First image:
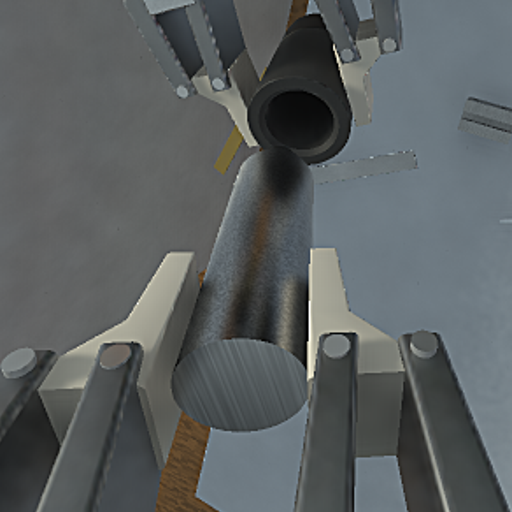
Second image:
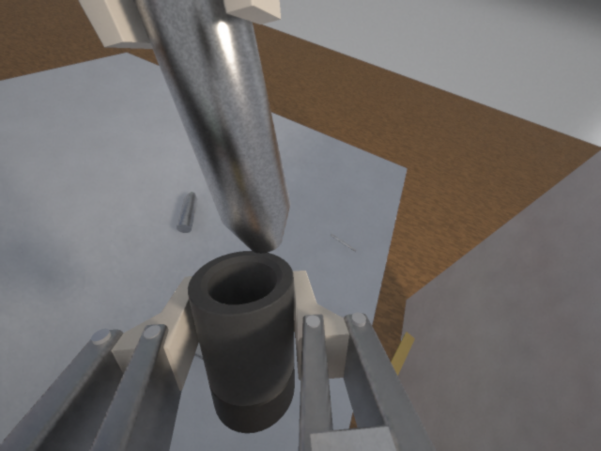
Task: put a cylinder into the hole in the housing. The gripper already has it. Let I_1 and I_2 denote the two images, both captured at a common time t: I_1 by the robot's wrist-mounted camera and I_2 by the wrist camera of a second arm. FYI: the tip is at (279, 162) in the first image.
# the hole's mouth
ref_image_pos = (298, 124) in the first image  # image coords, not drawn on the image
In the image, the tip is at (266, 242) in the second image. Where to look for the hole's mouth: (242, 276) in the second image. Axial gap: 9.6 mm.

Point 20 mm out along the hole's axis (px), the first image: (288, 155)
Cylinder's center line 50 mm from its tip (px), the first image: (265, 245)
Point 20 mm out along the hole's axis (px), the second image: (237, 230)
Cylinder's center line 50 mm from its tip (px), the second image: (226, 111)
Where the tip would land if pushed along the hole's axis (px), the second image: (267, 262)
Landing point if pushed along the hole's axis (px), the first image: (284, 147)
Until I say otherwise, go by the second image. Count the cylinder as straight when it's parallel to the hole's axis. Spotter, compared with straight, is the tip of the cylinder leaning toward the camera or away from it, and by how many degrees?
Away from the camera, 6°
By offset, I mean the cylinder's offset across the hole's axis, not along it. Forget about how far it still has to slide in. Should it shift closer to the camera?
Yes
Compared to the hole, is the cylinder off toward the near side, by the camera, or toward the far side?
Toward the far side, 7.8 mm.
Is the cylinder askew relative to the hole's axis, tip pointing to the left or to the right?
Right
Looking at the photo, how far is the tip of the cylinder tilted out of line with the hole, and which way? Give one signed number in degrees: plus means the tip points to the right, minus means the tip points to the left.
11°
